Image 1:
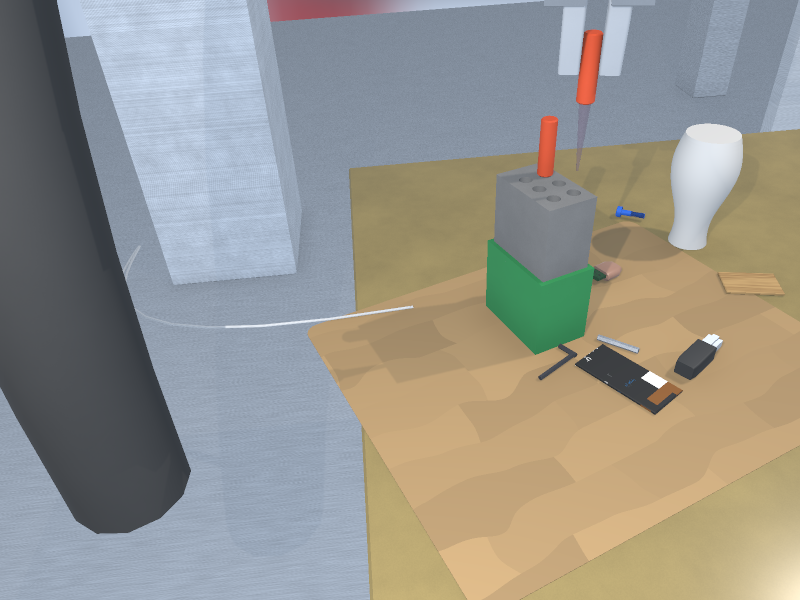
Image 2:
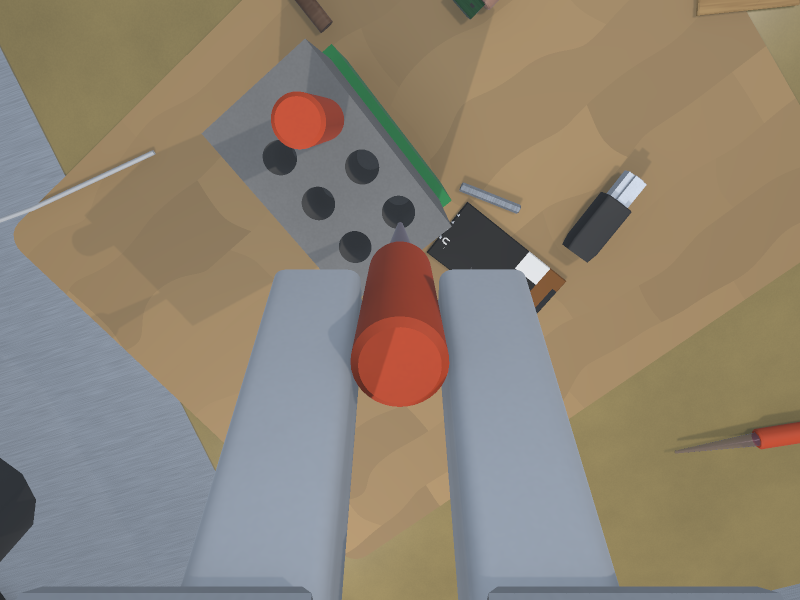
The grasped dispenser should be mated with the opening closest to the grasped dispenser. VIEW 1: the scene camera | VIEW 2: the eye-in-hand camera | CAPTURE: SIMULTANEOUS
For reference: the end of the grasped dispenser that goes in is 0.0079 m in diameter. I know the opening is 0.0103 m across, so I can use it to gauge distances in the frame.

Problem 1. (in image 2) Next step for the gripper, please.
It's lined up and straight, so guide it straight in.
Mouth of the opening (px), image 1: (573, 192)
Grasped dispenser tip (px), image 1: (577, 170)
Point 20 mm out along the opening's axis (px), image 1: (576, 167)
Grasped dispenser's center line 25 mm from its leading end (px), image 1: (581, 136)
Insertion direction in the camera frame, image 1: [0.05, 0.80, 0.60]
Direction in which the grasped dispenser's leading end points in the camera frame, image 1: [0.05, 0.80, 0.60]
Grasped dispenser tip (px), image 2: (400, 224)
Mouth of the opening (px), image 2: (398, 212)
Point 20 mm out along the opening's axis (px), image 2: (398, 224)
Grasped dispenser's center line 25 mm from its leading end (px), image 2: (400, 244)
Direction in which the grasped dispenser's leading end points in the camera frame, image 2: [0.00, -0.31, 0.95]
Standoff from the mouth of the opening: 17.8 mm
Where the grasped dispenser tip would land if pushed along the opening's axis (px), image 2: (400, 214)
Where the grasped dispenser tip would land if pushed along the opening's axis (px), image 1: (574, 193)
